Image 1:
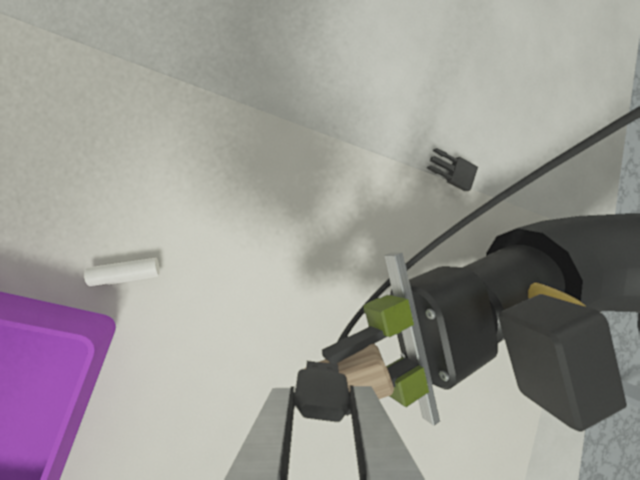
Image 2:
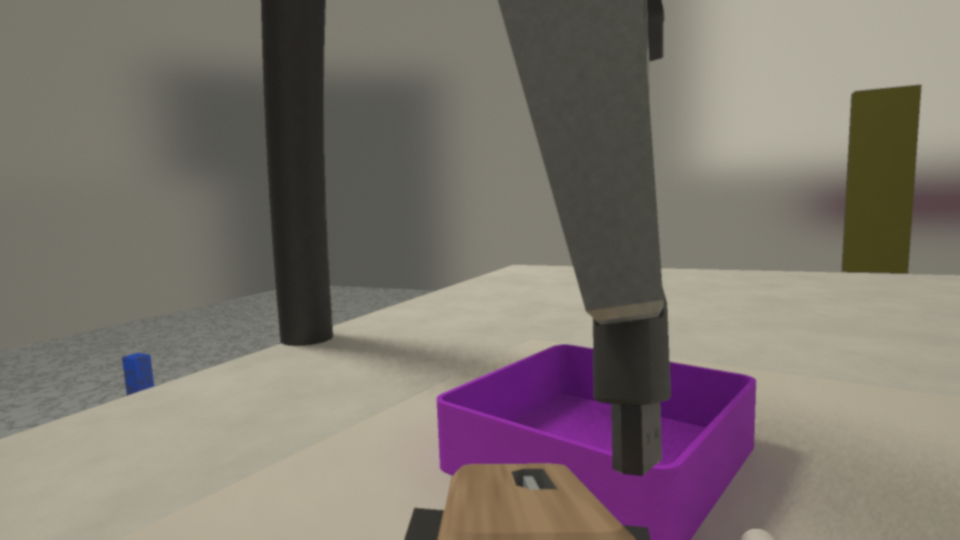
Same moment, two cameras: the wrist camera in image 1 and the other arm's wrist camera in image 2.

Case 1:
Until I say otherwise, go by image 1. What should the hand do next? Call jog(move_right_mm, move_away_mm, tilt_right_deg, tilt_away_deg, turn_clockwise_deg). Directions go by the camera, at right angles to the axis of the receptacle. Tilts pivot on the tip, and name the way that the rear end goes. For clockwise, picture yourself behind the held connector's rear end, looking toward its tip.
jog(4.3, 14.1, 0, 2, -28)
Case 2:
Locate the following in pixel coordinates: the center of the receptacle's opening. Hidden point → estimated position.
(332, 393)
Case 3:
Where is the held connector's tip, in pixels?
(321, 366)
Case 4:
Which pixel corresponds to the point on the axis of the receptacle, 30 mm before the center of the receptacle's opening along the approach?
(336, 448)
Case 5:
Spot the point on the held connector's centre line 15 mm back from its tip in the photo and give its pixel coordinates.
(321, 387)
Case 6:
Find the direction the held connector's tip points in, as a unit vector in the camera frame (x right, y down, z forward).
[0.00, -0.12, 0.99]
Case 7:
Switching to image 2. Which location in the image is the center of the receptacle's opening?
(531, 478)
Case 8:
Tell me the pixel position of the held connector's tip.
(636, 466)
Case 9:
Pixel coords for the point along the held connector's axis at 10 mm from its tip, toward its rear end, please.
(635, 393)
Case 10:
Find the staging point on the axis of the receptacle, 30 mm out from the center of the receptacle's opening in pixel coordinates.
(527, 266)
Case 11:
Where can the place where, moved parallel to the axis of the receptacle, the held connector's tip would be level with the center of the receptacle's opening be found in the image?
(637, 477)
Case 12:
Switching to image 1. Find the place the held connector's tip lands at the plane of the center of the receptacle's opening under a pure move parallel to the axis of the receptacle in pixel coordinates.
(321, 364)
